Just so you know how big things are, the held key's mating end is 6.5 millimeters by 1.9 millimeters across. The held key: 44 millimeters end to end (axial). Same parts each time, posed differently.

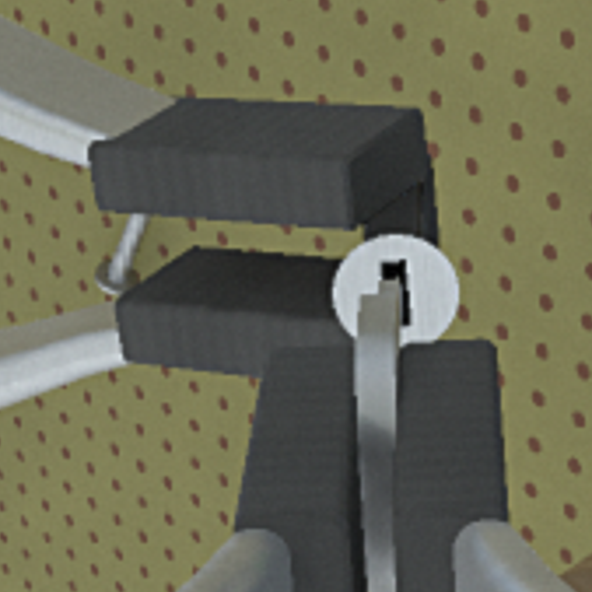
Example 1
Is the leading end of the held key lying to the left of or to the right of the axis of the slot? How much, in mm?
0 mm
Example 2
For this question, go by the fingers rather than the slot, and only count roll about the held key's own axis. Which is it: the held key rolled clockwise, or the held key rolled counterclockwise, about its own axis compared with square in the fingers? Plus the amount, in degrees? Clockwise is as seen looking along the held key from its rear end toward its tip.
0°
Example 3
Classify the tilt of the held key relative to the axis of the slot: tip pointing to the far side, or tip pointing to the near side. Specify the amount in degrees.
far side, 2°
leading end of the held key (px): (391, 301)

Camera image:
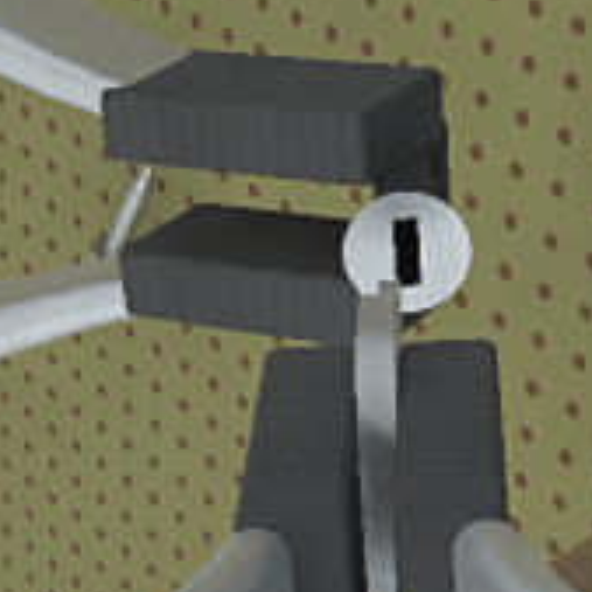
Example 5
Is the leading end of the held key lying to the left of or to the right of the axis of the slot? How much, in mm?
left, 1 mm
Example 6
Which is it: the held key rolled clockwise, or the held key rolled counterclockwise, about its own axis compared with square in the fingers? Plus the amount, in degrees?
0°
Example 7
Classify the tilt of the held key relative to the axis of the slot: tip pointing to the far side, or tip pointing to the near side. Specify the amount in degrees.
far side, 2°
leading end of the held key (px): (391, 301)

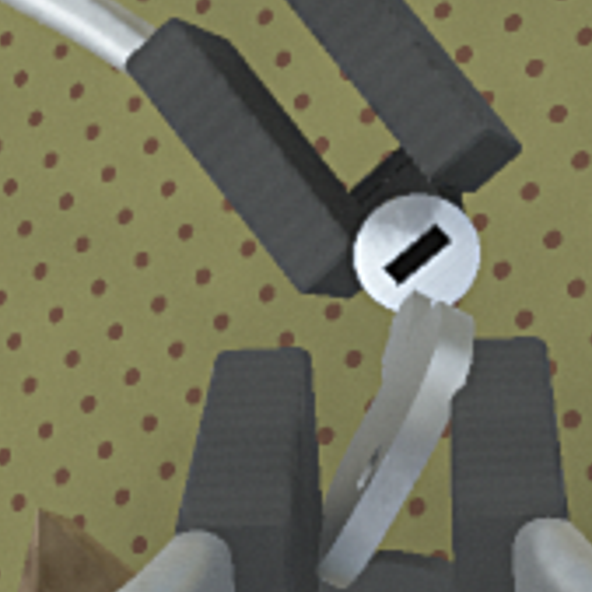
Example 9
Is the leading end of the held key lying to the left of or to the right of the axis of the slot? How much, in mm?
left, 1 mm
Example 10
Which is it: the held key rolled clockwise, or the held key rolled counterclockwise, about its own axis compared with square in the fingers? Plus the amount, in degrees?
clockwise, 31°
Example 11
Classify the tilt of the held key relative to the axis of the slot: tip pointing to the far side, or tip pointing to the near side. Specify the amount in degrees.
far side, 1°
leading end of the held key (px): (407, 312)
